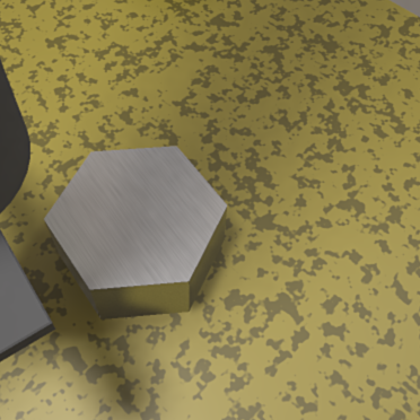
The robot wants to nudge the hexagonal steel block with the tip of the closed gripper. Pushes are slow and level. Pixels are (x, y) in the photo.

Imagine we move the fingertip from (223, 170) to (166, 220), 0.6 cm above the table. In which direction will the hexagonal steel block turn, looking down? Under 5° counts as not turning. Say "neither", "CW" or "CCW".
neither
